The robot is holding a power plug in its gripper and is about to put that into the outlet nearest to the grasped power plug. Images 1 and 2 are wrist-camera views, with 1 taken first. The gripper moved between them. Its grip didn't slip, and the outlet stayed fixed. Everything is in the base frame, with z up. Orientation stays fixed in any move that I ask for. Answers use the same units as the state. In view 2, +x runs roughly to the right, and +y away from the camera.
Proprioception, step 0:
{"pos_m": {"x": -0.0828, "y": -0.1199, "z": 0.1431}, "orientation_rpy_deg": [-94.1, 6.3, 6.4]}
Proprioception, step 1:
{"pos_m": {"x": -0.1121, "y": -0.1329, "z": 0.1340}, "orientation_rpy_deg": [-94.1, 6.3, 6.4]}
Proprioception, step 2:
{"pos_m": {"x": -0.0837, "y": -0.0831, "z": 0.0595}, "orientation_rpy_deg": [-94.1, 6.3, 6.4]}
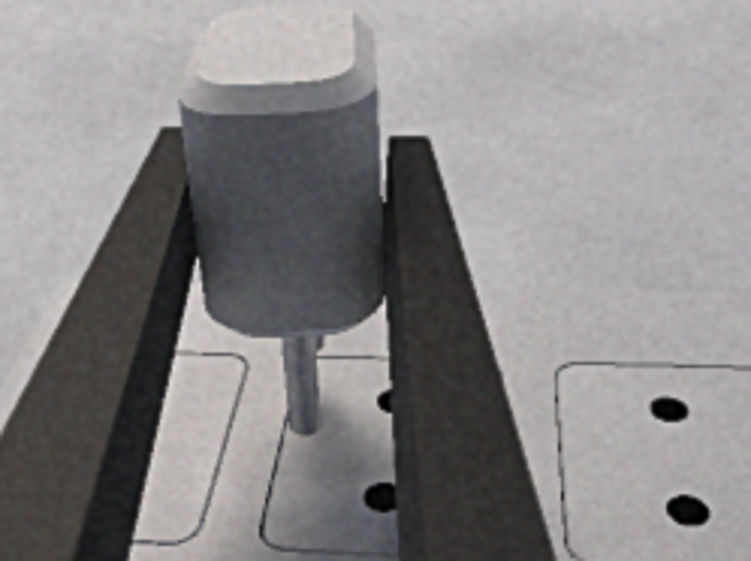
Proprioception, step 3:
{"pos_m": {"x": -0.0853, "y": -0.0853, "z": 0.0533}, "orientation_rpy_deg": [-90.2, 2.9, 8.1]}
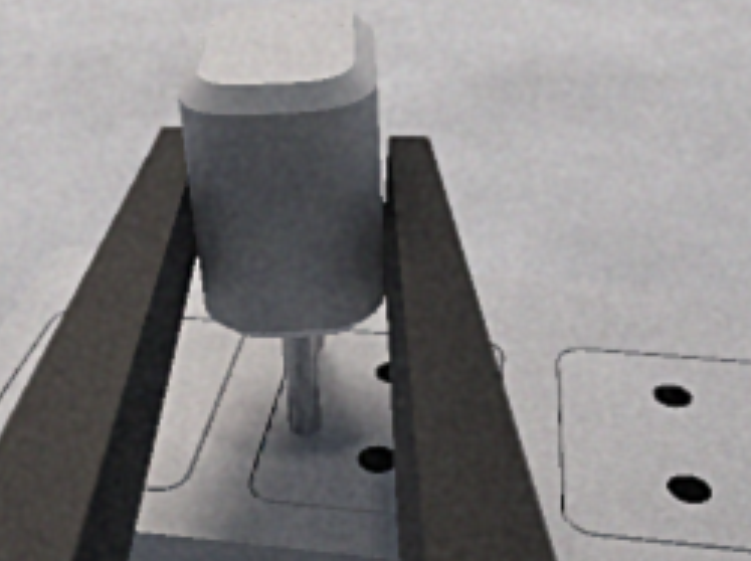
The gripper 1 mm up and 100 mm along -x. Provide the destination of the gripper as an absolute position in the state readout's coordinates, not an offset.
{"x": -0.1853, "y": -0.0853, "z": 0.0543}
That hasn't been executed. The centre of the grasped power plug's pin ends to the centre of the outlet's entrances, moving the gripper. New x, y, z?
{"x": -0.0737, "y": -0.0896, "z": 0.0530}
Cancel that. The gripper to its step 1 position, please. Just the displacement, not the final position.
{"x": -0.0268, "y": -0.0476, "z": 0.0807}
